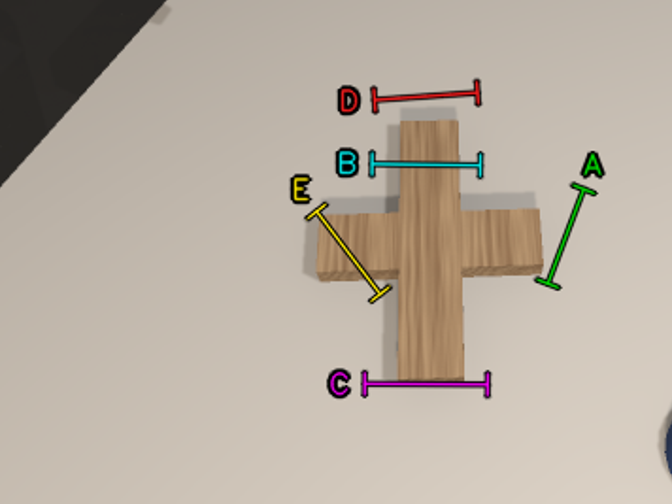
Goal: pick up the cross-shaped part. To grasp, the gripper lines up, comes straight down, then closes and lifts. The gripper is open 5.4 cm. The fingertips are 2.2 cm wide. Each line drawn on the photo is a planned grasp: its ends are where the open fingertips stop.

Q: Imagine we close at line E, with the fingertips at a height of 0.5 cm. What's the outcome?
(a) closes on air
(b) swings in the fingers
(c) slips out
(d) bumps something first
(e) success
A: d
